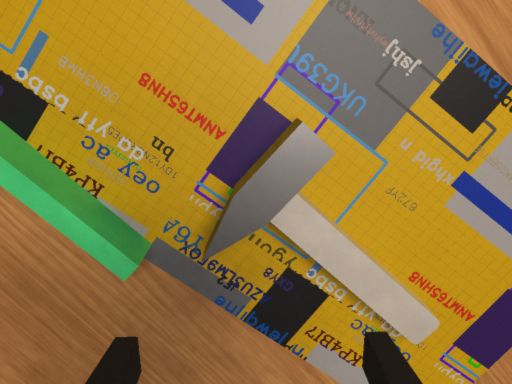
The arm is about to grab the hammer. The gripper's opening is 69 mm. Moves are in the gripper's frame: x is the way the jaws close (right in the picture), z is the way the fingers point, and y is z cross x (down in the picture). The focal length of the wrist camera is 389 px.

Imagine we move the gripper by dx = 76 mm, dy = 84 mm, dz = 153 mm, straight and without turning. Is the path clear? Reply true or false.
false
